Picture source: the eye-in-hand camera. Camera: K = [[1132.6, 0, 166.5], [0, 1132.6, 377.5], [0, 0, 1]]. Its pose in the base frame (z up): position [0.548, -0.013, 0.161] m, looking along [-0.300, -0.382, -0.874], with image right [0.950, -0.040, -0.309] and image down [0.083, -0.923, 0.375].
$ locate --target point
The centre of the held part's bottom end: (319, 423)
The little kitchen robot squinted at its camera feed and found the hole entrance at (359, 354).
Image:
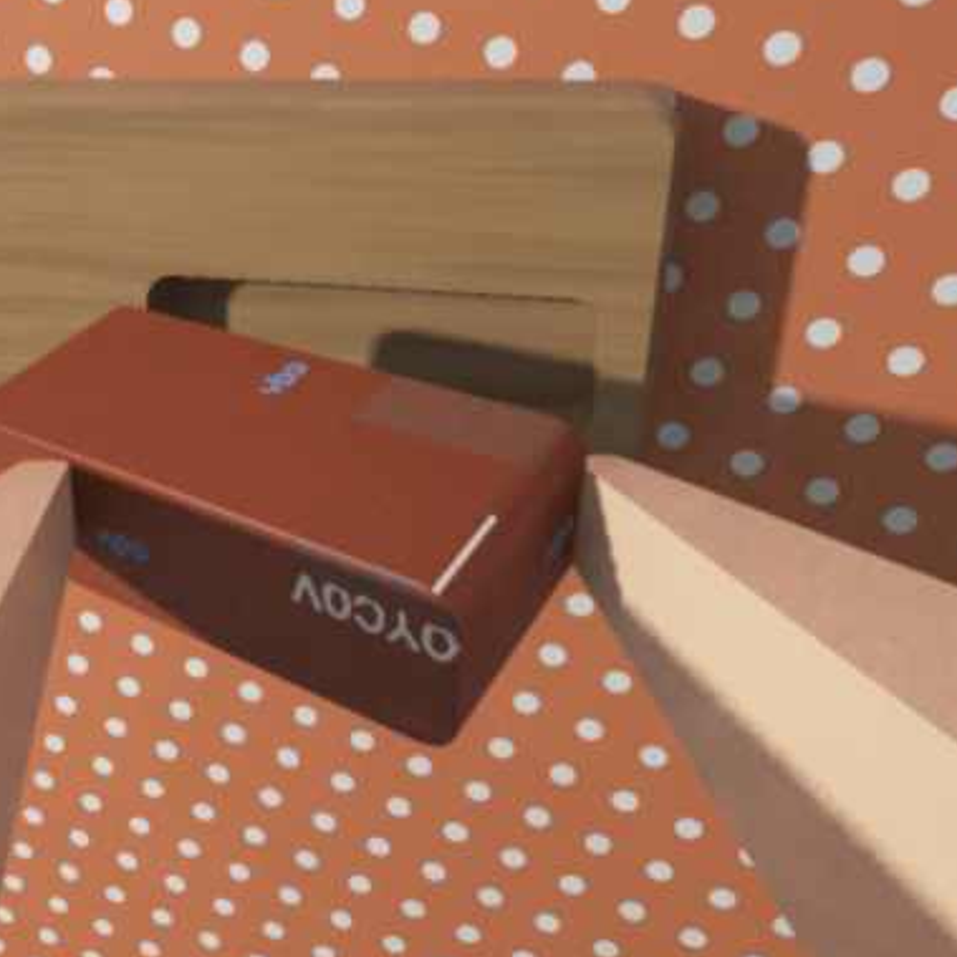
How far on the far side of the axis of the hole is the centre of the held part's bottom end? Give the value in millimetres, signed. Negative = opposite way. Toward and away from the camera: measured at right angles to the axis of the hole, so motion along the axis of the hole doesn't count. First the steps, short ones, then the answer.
Leading end at (319, 423), hole at (359, 354)
Gap along the axis ≈ 28.9 mm
Pushed straight in, it lands at (360, 335)
Its miss has a component of 17.3 px to the near side
Scale that way ≈ 6.87 px/mm
Offset = 17.3 / 6.87 = 2.5 mm
Answer: -2.5

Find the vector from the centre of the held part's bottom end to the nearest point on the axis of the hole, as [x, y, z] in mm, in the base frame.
[-0.1, -2.7, 0.0]

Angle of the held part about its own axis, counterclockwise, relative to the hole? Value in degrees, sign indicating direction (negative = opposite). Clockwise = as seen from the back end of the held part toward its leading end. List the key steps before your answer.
Across its leading end, its midline runs from (118, 362) to (584, 504)
Matched to the hole, that would run from (118, 362) to (584, 504)
So it's rolled about 0°
Answer: 0

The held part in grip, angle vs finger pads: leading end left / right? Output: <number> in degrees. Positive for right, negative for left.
36

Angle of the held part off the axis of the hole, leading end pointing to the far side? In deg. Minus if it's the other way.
-17

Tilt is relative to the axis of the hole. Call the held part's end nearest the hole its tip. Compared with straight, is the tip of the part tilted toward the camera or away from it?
The tip is tilted 17° toward the camera.

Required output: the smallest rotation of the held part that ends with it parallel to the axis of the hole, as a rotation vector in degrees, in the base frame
[-9, 21, 0]

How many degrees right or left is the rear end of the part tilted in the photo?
16° left.

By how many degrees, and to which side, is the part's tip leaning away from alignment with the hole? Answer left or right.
16 degrees, right

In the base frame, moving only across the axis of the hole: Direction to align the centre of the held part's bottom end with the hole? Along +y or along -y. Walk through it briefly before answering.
Move right ≈ 0.9 mm, along [0.93, -0.36, 0.00]
Move to the far side ≈ 2.5 mm, along [-0.36, -0.93, 0.00]
y: 0.9 × -0.36 + 2.5 × -0.93 = -2.6 mm
Answer: -y
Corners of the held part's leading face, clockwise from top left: (108, 298), (591, 425), (577, 576), (128, 423)
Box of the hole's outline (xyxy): [147, 277, 599, 436]
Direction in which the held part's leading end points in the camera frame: [0.61, -0.46, 0.64]
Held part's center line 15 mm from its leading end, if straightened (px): (291, 485)
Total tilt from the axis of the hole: 23°
